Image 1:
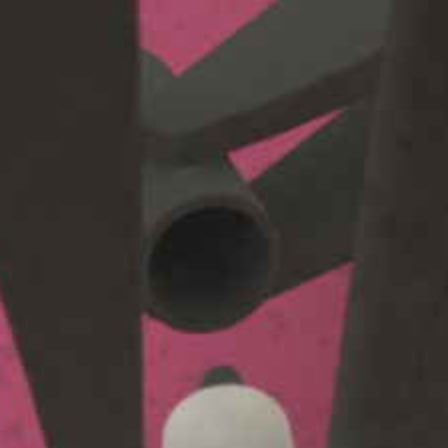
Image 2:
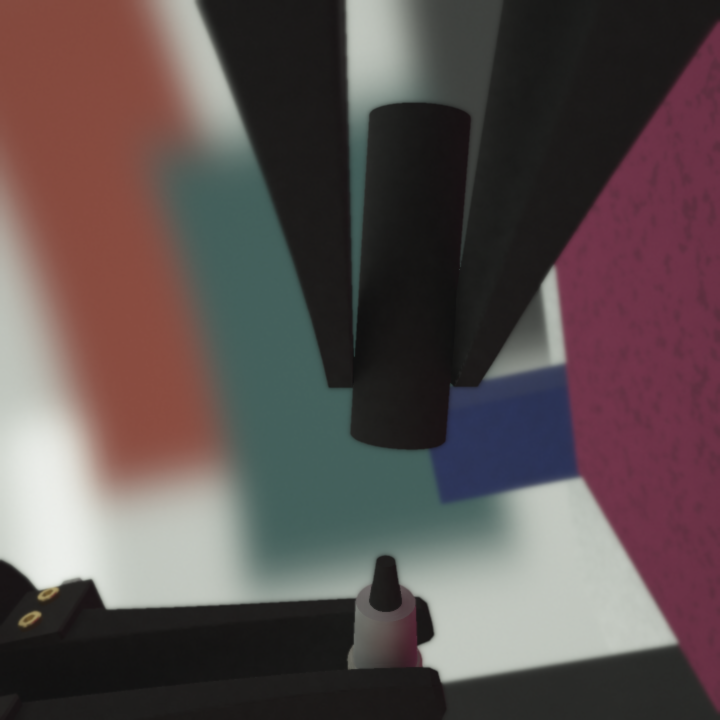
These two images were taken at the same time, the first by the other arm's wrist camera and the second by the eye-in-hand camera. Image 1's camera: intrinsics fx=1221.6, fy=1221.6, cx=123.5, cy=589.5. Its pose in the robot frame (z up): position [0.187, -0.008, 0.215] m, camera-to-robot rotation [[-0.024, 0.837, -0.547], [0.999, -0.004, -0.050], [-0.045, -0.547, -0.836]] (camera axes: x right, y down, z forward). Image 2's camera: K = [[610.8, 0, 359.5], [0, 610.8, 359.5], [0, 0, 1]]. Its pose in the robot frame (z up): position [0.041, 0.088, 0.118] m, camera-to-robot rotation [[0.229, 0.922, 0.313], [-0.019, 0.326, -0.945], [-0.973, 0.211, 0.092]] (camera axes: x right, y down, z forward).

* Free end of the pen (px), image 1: (221, 381)
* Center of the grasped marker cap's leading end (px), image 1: (209, 267)
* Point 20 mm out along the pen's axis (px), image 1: (212, 271)
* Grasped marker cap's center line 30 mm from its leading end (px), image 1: (154, 164)
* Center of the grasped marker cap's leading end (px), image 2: (397, 437)
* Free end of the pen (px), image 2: (385, 560)
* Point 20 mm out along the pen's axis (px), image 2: (386, 460)
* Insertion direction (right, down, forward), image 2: [0.01, 0.95, 0.30]
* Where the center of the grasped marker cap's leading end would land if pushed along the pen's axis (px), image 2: (396, 560)
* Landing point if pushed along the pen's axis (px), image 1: (220, 398)
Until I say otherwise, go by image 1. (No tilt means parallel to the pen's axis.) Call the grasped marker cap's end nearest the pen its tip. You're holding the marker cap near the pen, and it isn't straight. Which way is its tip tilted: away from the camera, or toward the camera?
toward
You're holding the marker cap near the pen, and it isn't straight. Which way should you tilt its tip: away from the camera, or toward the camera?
away
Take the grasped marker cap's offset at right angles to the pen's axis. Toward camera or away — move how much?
1.8 mm toward the camera.
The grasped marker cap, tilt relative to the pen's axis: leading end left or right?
Right
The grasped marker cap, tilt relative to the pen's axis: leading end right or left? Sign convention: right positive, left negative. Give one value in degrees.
11.2
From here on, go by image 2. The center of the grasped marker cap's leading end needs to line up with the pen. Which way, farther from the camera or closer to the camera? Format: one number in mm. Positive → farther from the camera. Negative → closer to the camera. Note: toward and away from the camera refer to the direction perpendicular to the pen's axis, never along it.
-0.2
